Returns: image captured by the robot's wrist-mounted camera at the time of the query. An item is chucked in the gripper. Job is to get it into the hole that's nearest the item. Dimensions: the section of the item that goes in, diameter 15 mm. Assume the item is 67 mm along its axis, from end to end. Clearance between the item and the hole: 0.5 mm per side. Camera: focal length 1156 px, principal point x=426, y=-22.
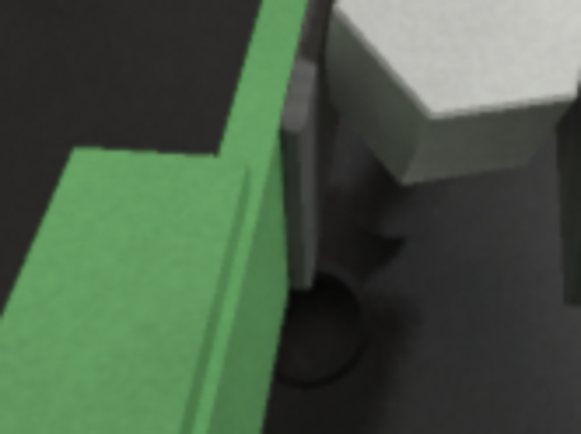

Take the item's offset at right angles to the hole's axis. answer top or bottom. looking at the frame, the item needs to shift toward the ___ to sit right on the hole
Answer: bottom
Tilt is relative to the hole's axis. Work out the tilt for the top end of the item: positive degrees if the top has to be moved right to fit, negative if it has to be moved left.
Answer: -8.3°
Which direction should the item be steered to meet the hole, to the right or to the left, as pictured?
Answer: It should be steered to the left.
